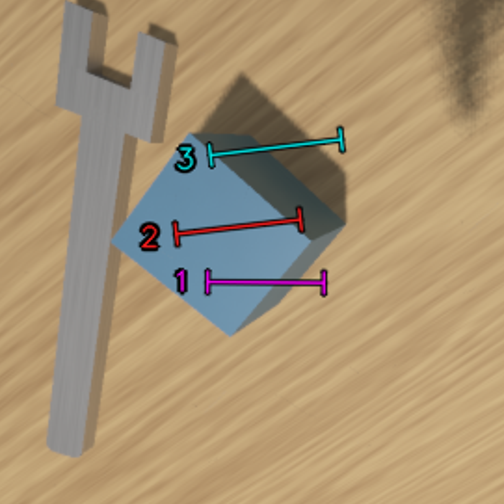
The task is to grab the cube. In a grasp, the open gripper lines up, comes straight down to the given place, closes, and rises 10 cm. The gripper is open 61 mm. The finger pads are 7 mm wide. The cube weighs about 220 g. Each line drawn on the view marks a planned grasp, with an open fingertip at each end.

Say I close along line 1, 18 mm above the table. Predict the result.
It slips out as the fingers close.
